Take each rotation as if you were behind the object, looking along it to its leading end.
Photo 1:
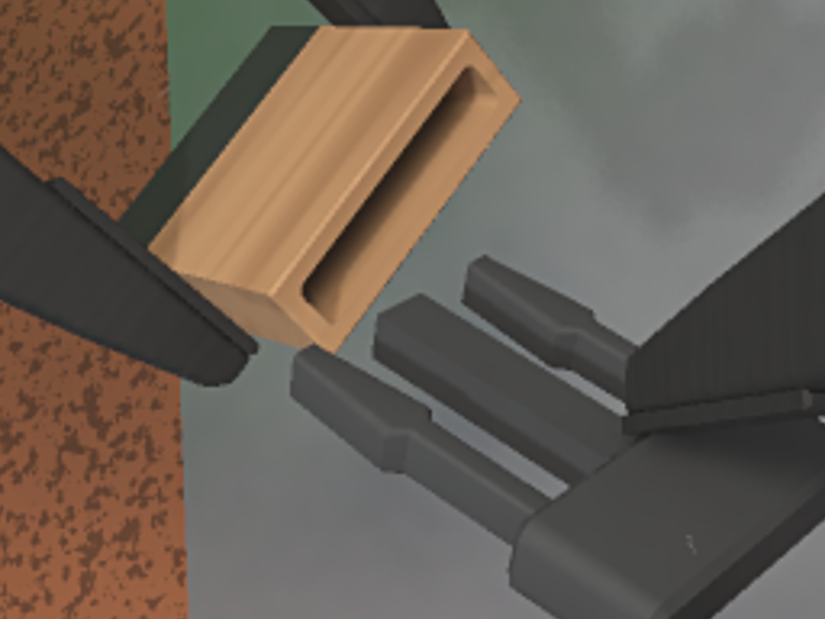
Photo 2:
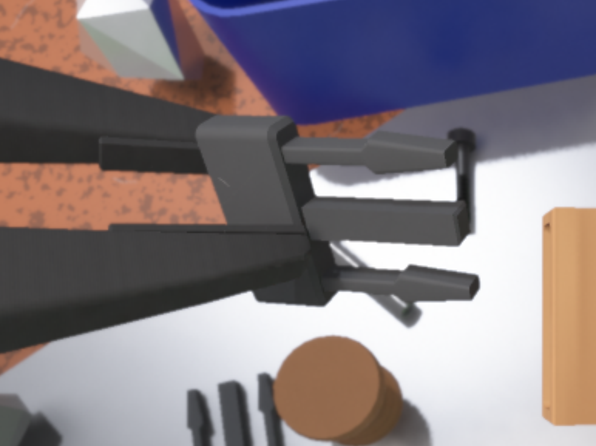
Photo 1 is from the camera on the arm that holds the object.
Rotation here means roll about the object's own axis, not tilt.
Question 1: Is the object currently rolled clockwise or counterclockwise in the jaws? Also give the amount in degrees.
Counterclockwise, 30.4°
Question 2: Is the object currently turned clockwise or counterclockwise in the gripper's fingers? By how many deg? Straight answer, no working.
Counterclockwise, 30.4°
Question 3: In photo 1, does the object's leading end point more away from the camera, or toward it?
Away
